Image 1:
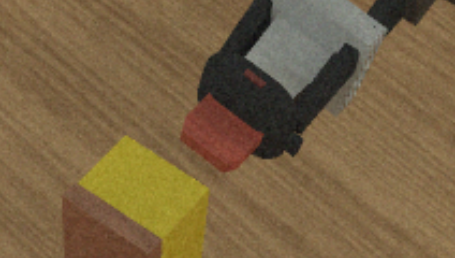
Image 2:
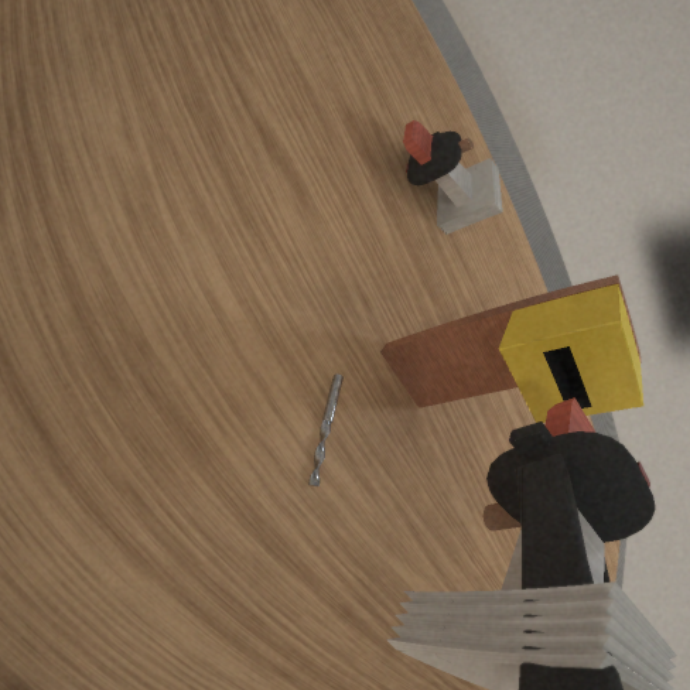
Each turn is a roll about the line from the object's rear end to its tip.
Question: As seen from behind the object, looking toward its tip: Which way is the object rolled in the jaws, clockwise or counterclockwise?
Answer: Counterclockwise
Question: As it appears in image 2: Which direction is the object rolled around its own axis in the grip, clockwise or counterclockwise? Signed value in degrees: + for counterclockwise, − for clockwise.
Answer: 9
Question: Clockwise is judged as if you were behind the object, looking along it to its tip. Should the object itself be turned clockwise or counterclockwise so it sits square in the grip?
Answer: Clockwise
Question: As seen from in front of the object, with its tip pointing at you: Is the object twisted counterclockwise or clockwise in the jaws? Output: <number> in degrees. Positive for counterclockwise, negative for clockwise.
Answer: -9
